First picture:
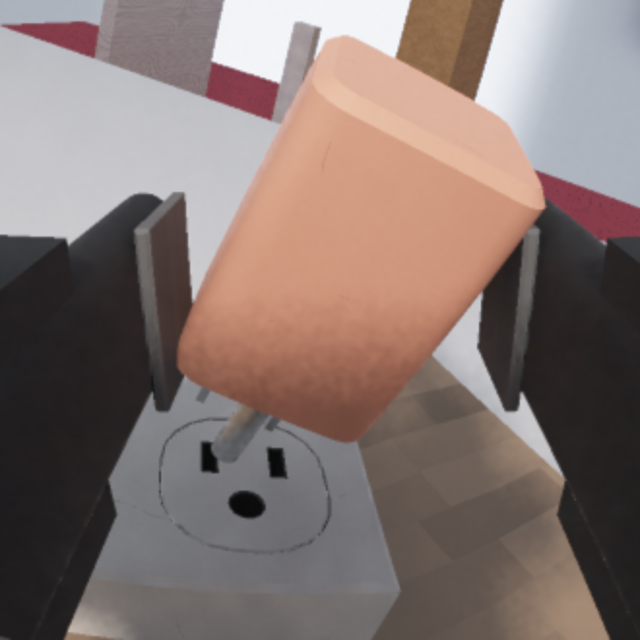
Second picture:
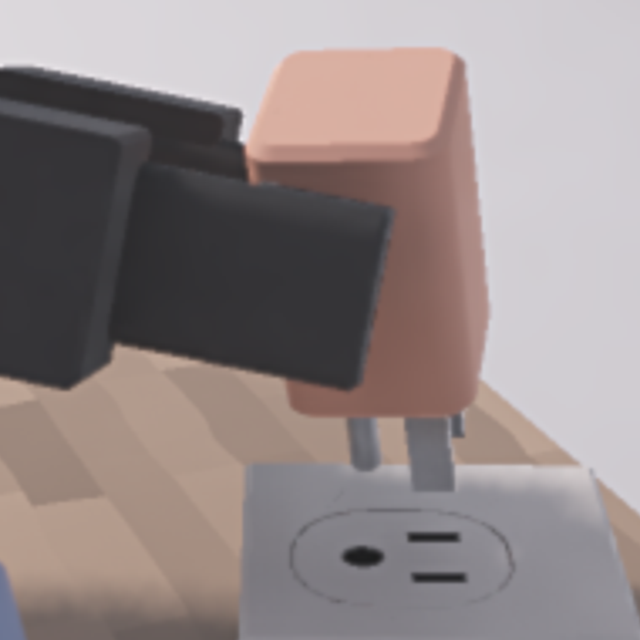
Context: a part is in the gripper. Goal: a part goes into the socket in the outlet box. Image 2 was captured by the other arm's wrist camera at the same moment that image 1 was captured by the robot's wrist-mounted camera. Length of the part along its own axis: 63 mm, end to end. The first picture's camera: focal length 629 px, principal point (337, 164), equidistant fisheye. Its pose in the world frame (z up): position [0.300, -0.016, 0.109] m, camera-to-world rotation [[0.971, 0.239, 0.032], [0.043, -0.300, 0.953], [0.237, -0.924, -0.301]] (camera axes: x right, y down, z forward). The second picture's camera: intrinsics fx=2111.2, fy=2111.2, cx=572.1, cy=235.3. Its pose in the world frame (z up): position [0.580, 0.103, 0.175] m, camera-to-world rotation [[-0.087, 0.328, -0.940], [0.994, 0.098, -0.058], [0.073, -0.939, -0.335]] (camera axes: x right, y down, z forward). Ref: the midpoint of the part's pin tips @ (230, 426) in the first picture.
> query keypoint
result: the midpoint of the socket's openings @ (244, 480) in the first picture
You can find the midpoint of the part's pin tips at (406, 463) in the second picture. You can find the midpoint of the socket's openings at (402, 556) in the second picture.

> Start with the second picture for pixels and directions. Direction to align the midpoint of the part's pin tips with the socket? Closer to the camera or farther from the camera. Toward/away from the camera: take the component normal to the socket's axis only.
Closer
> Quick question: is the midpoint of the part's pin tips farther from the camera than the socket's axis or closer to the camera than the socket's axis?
Farther
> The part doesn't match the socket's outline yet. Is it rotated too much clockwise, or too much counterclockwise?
It's rotated too much clockwise.
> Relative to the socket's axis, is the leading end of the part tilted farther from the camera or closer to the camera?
Farther
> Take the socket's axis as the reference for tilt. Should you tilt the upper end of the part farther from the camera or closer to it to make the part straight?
farther
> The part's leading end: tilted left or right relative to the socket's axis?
Right
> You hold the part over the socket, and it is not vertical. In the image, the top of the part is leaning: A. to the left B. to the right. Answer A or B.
A
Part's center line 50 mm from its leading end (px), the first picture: (380, 192)
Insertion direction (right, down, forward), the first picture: [-0.24, 0.92, 0.30]
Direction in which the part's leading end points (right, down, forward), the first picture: [-0.46, 0.80, 0.39]
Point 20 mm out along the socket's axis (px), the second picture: (408, 435)
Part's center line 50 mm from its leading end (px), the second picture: (368, 179)
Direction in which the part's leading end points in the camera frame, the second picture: [0.06, 0.84, 0.55]
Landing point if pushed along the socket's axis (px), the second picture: (401, 542)
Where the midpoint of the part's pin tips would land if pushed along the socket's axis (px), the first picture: (220, 477)
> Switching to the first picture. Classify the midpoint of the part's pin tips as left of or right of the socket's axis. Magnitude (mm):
Left, 4 mm
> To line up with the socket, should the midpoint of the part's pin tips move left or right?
Right
